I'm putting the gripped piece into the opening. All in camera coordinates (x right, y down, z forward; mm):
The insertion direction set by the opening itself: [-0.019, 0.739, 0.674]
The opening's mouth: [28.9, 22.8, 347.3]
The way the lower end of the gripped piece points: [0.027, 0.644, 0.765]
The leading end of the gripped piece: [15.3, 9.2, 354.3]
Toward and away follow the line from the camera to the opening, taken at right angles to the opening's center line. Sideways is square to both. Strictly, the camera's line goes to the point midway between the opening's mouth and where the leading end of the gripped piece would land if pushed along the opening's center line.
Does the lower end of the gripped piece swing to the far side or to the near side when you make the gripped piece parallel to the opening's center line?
Near side
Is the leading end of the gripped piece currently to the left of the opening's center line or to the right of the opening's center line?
Left
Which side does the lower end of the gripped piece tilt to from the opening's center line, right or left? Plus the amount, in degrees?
Right, 2 degrees
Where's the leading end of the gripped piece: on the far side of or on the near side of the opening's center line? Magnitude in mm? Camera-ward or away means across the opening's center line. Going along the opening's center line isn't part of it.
Far side, 12.8 mm
